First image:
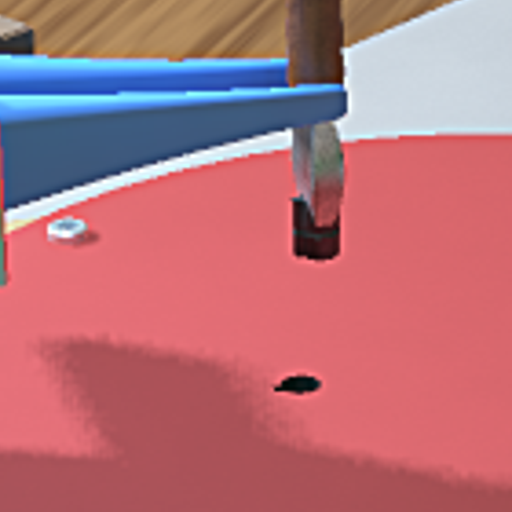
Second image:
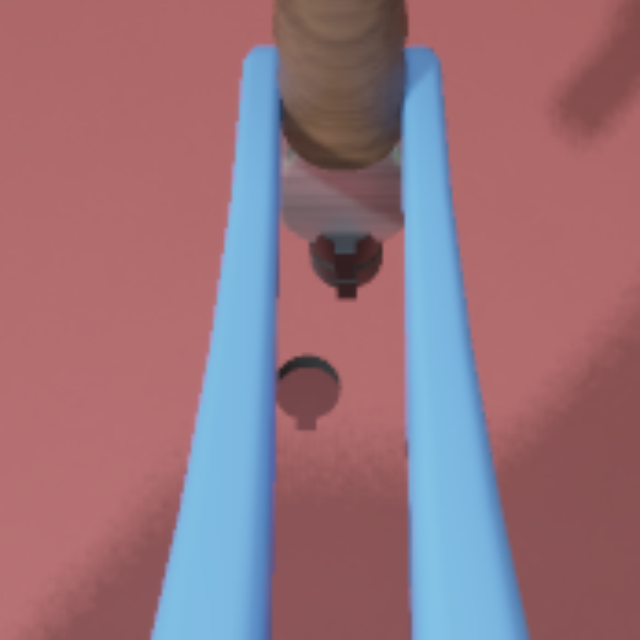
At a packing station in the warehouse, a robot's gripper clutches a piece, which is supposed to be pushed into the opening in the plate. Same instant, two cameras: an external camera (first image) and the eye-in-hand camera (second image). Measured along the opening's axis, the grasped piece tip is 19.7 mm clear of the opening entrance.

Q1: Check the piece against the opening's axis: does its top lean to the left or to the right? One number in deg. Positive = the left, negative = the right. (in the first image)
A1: 0.3
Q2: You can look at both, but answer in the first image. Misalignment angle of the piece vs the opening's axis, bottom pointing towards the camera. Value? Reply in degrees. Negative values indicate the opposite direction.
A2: 0.8
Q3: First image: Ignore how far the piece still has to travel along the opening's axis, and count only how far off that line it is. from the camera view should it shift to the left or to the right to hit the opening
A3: to the left
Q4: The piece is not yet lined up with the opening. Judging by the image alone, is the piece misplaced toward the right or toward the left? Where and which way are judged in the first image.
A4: Toward the right
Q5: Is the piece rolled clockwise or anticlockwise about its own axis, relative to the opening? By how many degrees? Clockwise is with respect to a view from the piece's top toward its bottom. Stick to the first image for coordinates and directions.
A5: anticlockwise, 0.6°
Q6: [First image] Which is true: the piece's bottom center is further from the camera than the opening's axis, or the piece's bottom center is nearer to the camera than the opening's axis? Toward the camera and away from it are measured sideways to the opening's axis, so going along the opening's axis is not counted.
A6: nearer
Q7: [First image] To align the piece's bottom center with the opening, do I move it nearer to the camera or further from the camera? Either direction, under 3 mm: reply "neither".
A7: neither
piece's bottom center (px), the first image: (320, 253)
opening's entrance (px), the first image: (300, 384)
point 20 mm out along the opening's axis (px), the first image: (297, 243)
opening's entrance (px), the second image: (307, 387)
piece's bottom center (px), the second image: (346, 257)
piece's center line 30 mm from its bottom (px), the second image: (340, 22)
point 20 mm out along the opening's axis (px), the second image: (302, 283)
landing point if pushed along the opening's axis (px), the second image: (345, 361)
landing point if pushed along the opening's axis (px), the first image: (323, 392)
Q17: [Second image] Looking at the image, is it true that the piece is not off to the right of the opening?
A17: No
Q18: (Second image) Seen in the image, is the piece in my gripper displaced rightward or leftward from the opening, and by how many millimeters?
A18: Rightward, 3 mm
